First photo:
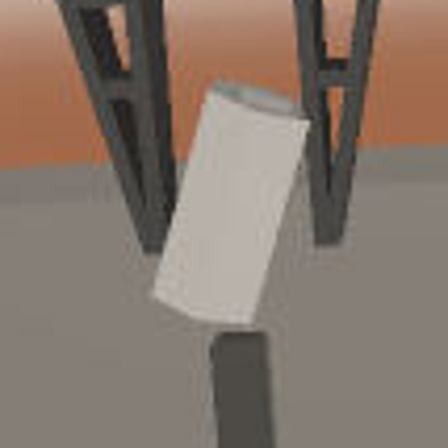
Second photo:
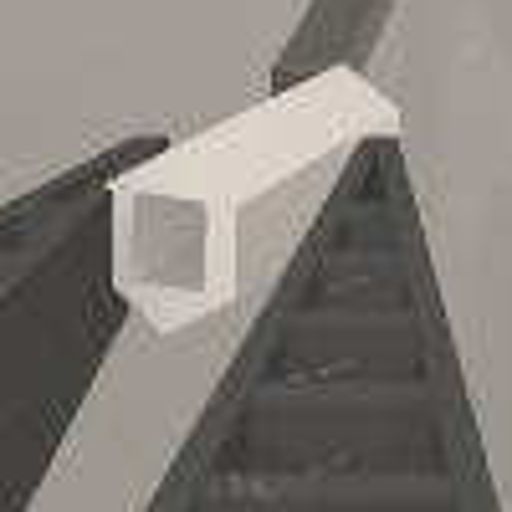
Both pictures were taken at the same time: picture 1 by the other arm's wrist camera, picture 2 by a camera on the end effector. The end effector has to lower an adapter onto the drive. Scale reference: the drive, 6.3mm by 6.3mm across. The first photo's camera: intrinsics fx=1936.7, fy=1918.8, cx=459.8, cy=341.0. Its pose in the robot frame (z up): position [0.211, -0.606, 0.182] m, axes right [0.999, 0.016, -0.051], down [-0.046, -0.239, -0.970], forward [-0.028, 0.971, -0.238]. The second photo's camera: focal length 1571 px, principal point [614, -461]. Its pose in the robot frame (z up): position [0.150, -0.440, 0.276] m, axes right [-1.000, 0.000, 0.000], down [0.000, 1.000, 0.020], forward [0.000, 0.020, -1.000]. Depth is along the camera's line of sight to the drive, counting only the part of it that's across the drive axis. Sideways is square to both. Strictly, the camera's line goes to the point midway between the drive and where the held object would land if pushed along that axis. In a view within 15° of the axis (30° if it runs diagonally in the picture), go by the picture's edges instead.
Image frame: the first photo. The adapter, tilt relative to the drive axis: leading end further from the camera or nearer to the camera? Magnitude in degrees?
Further, 8°
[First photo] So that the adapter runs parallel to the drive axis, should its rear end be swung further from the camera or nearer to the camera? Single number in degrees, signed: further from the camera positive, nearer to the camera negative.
8
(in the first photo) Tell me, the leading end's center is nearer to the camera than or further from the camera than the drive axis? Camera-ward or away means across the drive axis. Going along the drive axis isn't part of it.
Further
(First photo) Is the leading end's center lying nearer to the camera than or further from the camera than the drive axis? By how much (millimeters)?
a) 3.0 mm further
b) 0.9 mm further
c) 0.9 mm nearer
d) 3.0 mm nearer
a
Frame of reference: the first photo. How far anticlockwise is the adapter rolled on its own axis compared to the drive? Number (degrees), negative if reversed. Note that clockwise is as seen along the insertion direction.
0
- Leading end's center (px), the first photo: [204, 304]
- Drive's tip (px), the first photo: [238, 336]
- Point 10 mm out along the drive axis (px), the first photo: [232, 254]
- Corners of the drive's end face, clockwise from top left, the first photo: [219, 332], [263, 330], [258, 341], [213, 343]
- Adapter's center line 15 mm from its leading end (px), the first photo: [237, 188]
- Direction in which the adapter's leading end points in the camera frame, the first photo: [-0.30, 0.90, 0.31]
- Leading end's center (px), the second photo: [341, 139]
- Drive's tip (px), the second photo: [304, 98]
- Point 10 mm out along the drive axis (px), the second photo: [282, 141]
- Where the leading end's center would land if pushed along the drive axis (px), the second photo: [348, 123]
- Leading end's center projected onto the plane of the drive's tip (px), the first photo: [207, 333]
